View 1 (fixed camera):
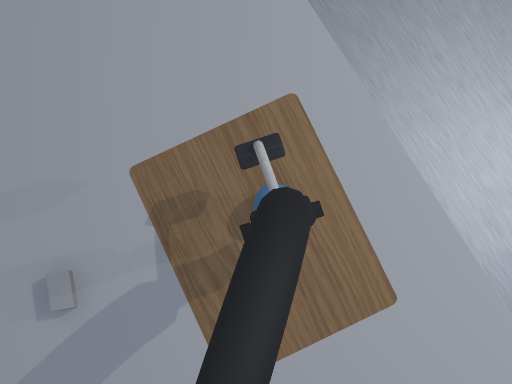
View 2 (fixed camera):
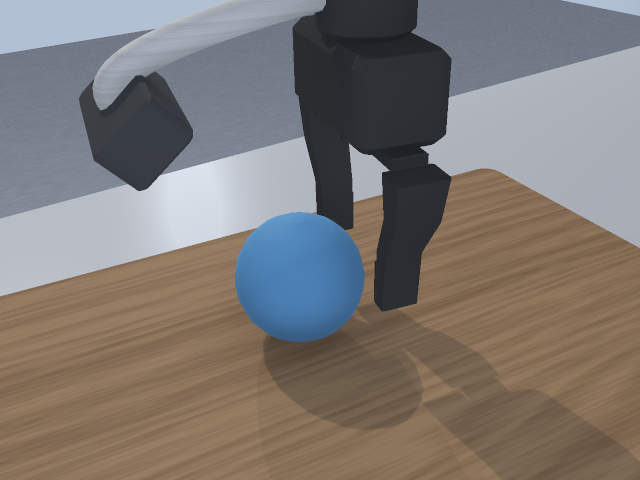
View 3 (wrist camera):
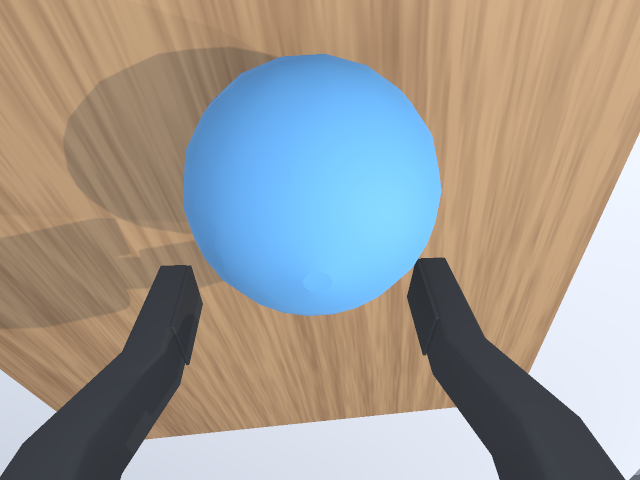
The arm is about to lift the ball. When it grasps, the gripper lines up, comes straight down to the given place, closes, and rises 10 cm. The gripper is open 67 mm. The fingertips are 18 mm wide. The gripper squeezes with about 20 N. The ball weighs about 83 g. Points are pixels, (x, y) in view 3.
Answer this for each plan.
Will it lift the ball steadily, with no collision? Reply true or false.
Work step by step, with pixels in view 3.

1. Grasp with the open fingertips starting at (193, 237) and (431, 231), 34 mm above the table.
Way in: clear.
The fingers overlap it by 30 mm from their tips.
Width at the pads: 62 mm
Once gripped, the pads press on it about 15° from head-on.
Weight: about 83 g
Center of mass: (312, 190), 14 mm horizontally from the middle of where it's gripped
The pads can hold that.
Answer: true
